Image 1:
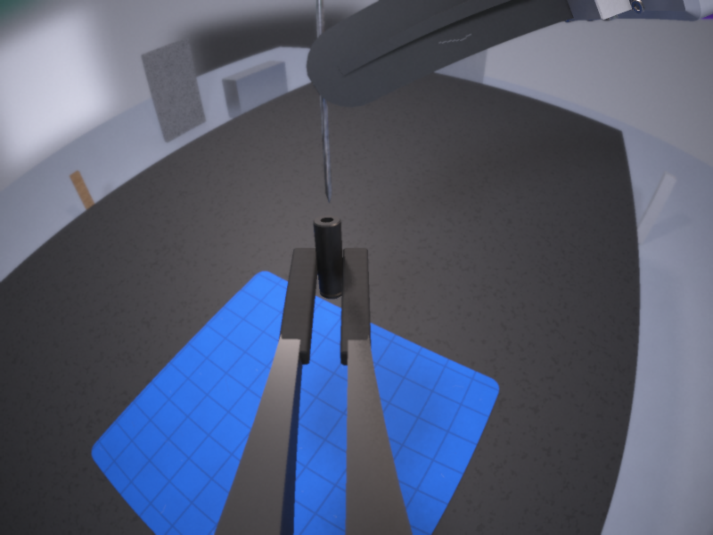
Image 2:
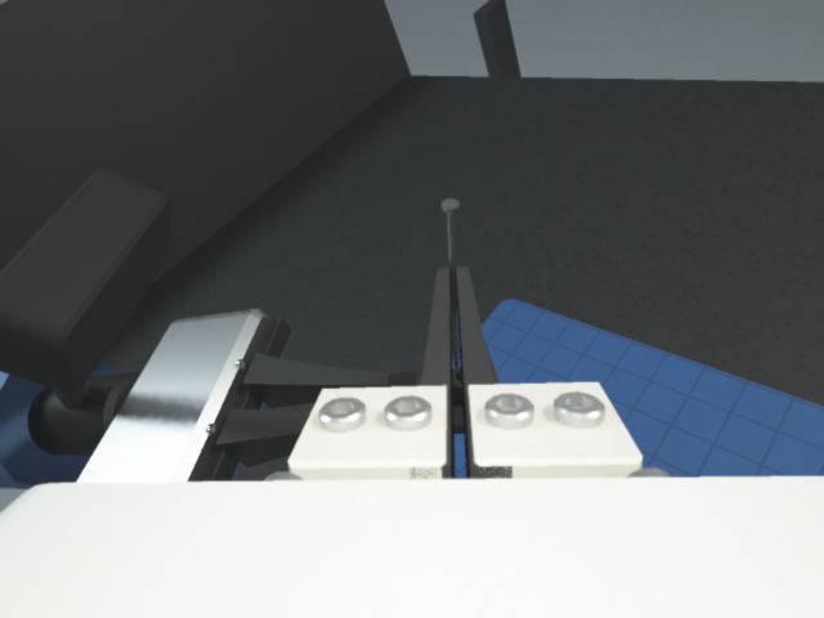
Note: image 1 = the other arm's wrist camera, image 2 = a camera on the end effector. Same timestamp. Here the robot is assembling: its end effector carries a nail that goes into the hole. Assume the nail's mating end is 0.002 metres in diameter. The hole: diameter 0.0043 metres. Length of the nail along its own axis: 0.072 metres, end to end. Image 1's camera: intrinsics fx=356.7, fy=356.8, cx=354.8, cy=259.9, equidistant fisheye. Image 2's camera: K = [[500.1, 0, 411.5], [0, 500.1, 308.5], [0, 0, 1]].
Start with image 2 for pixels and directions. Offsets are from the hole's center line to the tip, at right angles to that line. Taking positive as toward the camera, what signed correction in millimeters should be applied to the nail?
-1 mm
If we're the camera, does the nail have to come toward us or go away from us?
away from us
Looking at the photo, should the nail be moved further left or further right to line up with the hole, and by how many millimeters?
Further right, 1 mm
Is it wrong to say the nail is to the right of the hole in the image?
Yes
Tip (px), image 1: [329, 202]
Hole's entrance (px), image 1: [326, 219]
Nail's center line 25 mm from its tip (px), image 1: [324, 122]
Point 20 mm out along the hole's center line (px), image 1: [323, 159]
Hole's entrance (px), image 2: [460, 376]
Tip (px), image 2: [456, 369]
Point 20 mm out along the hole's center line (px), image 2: [460, 343]
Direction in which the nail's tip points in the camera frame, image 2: [0.09, 0.66, 0.74]
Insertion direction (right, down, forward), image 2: [0.09, 0.66, 0.74]
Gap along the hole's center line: 6 mm
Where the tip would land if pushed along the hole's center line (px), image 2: [457, 378]
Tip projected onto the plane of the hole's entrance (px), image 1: [330, 221]
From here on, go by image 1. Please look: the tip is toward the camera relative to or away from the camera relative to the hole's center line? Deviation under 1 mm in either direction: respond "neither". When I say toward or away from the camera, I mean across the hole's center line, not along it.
Toward
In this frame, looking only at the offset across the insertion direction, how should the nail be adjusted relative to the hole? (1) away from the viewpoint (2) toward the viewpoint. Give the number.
1
